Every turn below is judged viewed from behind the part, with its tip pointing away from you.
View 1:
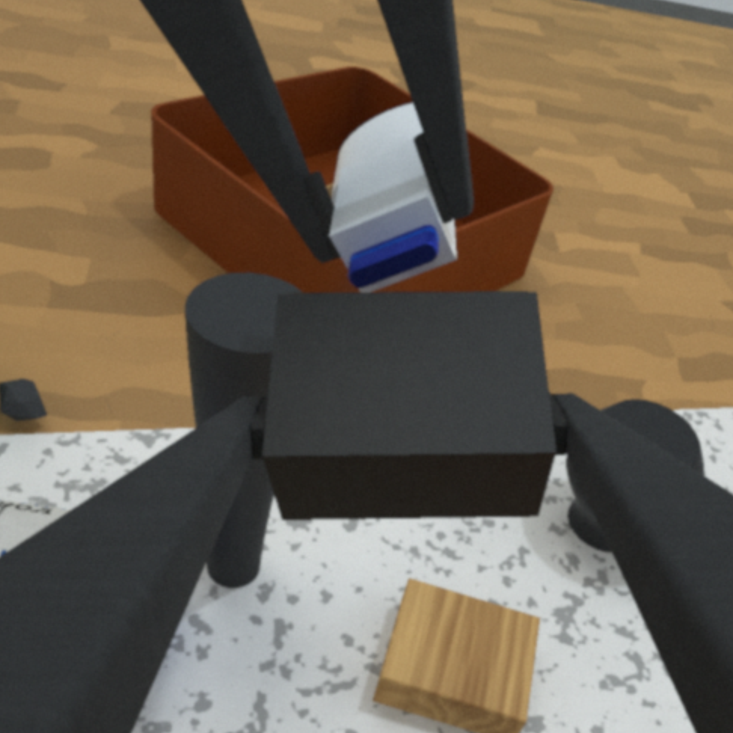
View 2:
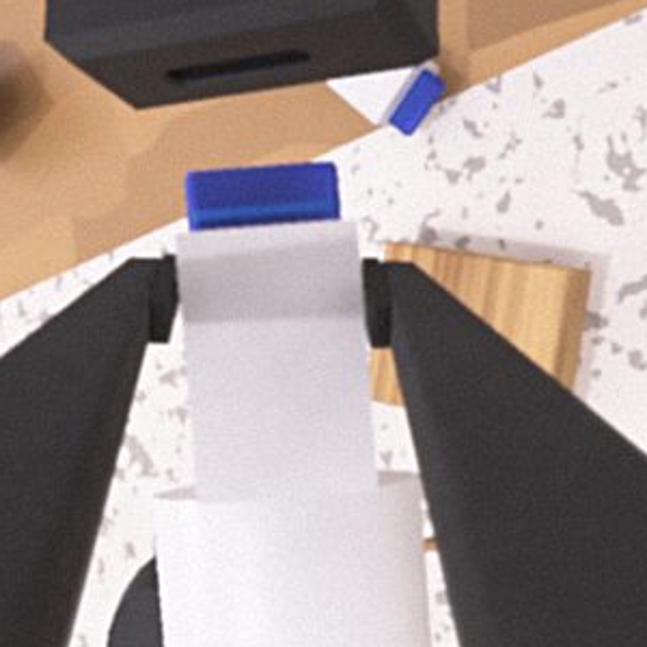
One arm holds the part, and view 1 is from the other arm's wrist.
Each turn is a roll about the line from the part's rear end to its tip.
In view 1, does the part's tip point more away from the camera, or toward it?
toward
